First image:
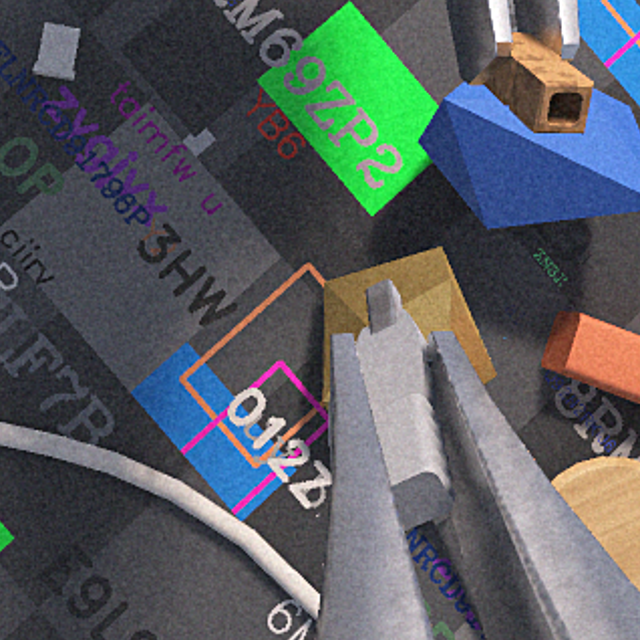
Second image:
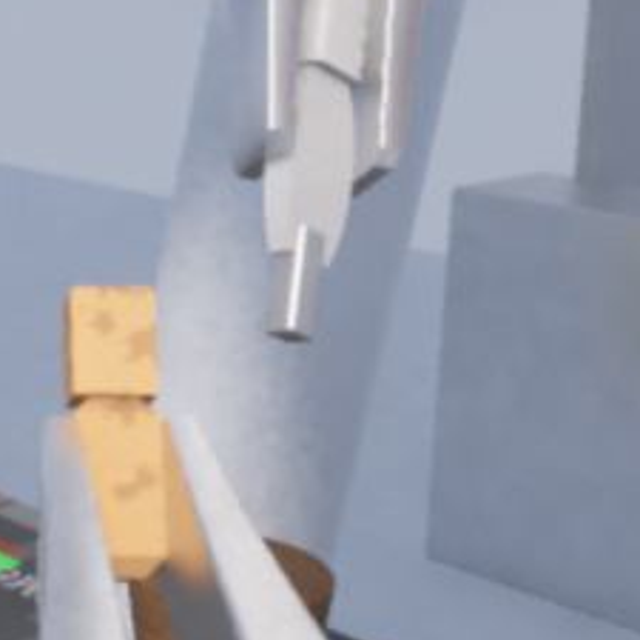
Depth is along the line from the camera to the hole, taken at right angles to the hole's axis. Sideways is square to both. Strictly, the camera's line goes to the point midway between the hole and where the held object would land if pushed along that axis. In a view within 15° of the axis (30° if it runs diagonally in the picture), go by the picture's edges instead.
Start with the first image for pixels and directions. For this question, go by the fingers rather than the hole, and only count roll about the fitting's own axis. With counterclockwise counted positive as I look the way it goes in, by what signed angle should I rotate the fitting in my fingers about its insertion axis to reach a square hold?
-30.2°
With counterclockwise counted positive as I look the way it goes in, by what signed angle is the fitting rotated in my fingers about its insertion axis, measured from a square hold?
30.2°
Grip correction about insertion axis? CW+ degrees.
+30.2°
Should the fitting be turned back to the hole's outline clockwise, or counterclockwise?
clockwise
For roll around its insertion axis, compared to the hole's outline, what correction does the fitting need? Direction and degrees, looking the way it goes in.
Clockwise 35.6°
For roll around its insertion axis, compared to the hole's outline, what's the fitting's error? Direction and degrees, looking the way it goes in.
Counterclockwise 35.6°
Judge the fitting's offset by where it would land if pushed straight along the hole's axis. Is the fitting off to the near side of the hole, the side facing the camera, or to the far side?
far
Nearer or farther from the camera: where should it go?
nearer
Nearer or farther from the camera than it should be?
farther
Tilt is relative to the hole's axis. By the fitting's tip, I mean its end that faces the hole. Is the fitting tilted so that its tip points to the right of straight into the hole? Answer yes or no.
yes
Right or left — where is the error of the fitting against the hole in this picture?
Left
